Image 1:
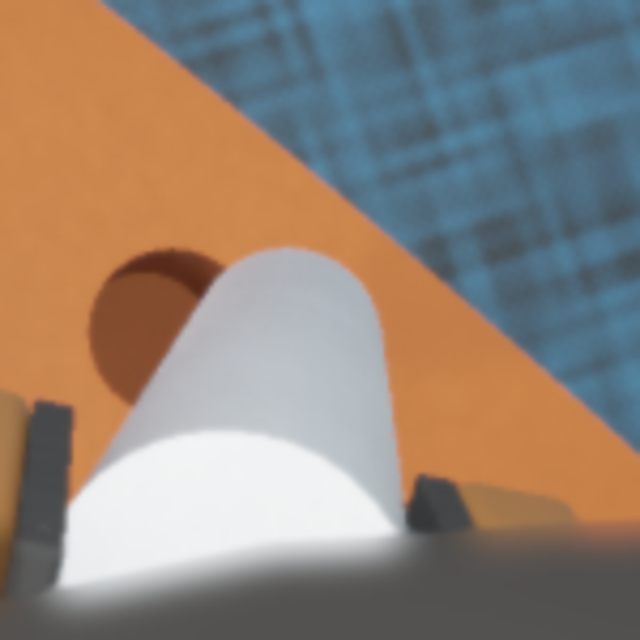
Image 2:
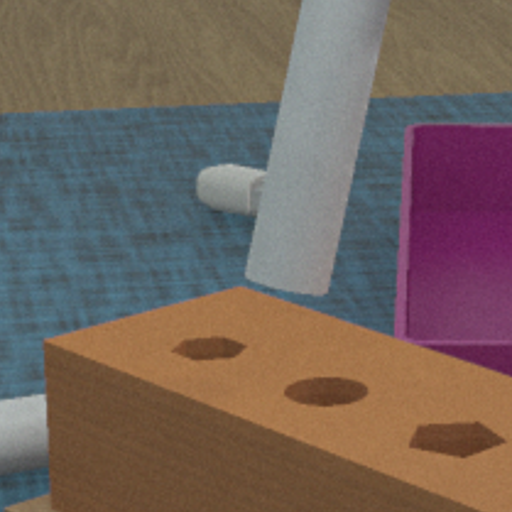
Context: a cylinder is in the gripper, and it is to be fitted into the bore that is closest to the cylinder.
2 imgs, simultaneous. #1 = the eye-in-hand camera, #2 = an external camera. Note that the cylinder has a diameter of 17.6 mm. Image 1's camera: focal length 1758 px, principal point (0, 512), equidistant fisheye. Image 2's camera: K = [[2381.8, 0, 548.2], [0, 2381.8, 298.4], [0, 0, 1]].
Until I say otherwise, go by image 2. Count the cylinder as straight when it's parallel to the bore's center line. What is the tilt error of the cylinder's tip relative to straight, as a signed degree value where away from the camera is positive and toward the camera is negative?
-9°
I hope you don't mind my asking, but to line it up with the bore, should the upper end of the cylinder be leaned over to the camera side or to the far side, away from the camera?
Camera side
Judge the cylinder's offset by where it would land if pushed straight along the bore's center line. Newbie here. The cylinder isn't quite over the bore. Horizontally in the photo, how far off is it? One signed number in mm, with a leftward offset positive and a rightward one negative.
+8 mm
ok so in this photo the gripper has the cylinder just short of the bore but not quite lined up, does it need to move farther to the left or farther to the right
farther to the right
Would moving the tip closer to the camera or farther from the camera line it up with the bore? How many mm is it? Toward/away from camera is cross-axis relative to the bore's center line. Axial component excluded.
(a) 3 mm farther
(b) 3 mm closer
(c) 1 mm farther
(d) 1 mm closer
b
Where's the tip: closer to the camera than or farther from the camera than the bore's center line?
farther
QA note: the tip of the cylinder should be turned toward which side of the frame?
Right
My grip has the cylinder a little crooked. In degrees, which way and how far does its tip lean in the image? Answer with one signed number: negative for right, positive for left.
13°
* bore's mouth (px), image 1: (172, 332)
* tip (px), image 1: (287, 342)
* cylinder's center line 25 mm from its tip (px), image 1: (277, 389)
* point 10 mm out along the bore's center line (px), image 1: (182, 329)
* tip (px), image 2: (286, 283)
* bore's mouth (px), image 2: (326, 391)
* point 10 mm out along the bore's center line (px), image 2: (326, 346)
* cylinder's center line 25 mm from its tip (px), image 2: (311, 167)
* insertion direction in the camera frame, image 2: [-0.02, 0.95, 0.31]
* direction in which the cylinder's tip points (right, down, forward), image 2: [-0.22, 0.97, 0.14]
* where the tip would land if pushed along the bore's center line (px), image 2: (287, 387)
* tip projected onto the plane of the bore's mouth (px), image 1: (252, 348)
